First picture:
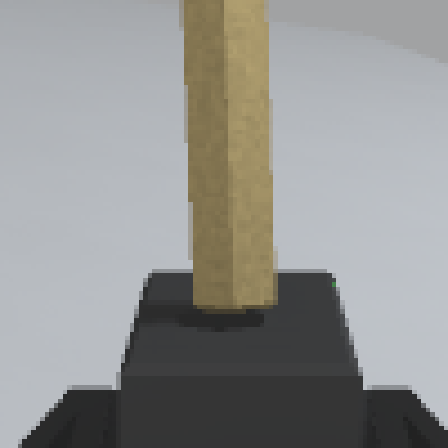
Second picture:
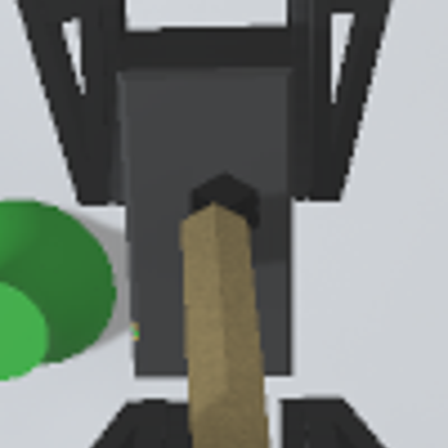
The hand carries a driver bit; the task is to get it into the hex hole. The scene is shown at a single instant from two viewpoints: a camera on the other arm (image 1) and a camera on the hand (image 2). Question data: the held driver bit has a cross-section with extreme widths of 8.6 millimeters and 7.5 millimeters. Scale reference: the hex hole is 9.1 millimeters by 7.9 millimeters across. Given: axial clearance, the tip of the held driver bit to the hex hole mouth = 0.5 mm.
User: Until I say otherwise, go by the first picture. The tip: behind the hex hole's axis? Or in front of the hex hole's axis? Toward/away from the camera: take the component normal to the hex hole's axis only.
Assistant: Behind
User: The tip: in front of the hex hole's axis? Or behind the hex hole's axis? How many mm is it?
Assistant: 2.9 mm behind
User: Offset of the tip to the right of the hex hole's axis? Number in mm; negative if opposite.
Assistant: +1.3
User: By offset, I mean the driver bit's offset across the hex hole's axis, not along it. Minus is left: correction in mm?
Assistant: -1.3 mm
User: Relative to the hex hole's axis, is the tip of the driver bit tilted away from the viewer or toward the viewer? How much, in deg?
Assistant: 6° toward
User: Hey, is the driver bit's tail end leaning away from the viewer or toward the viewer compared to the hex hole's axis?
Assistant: Away
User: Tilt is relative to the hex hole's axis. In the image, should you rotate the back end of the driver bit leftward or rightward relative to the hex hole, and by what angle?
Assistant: Rightward, 2°
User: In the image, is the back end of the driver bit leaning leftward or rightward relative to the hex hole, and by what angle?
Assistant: Leftward, 2°
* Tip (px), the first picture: (234, 306)
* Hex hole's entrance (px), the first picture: (220, 319)
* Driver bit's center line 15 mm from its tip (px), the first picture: (229, 140)
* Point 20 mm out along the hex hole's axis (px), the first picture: (220, 93)
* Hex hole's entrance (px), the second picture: (224, 209)
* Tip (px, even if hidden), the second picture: (214, 234)
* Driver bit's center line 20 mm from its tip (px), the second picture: (221, 330)
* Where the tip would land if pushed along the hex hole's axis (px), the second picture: (214, 232)
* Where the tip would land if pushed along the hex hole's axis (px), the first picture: (234, 312)
